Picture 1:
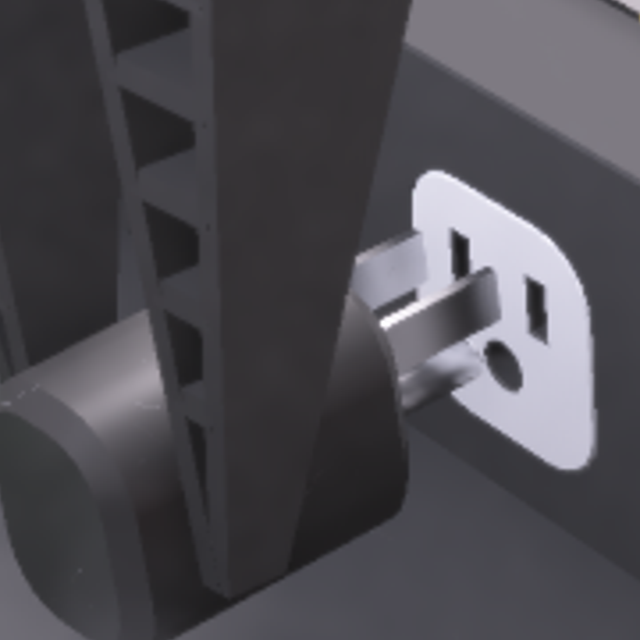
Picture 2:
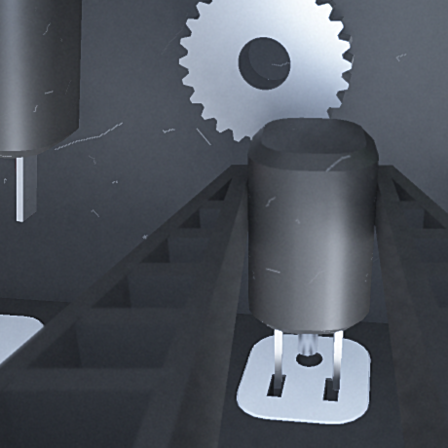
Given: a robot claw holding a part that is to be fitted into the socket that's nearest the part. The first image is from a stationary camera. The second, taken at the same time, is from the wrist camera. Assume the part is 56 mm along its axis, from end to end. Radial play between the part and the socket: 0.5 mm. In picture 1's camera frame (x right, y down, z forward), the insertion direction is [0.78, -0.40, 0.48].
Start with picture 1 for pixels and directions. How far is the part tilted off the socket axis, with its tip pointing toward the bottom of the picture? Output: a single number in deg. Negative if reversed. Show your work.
Tip at [465, 311]
50 mm back along its center line: [98, 505]
If it were straight, that would be at [102, 512]
The difference has a component of 7.7 px toward the top of the picture
At about 9.6 px/mm, that's 7.7 / 9.6 = 0.8 mm
Its tail end leans asin(0.8 / 50) = 1° that way, so its tip points toward the bottom of the picture
=> 1
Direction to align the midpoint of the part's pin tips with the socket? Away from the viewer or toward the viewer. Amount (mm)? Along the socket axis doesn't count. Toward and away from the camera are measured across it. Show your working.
Picture 1: tip at [465, 311], socket at [500, 323]
Picture 2: tip at [307, 366], socket at [306, 373]
Let g be the gap along the axis, d the offset away from picture 1's camera, and s the offset downward in picture 1
s ≈ -3.0 mm
In picture 1 it looks 2.8 mm out along the axis: 0.86 g + 0.51 d = 2.8
In picture 2 it looks 0.1 mm across the axis (right is positive): 0.8 d - 0.6 s = 0.1
Solving: g = 4.5 mm, d = -2.1 mm
=> Away, 2.1 mm
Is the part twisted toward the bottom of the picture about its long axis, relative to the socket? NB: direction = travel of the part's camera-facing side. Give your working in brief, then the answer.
Across its tip, its midline runs from [456, 247] to [474, 374]
Matched to the socket, that would run from [461, 250] to [469, 371]
So it's rolled about 6° toward the top of the picture
=> No
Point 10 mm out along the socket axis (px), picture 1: [432, 361]
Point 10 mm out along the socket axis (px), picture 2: [307, 336]
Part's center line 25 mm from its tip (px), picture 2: [310, 269]
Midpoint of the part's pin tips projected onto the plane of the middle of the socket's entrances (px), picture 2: [307, 383]
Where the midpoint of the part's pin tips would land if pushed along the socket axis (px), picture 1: [496, 294]
